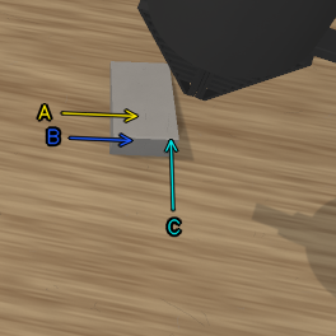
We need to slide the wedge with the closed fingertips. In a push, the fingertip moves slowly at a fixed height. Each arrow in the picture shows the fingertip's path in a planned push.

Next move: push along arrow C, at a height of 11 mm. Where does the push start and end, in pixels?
From (173, 209) to (171, 140)

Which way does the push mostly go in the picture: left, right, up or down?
up

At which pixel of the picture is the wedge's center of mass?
(141, 115)

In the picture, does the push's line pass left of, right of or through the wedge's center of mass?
Right of it

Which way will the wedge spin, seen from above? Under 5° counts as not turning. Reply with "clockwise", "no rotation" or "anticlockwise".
anticlockwise
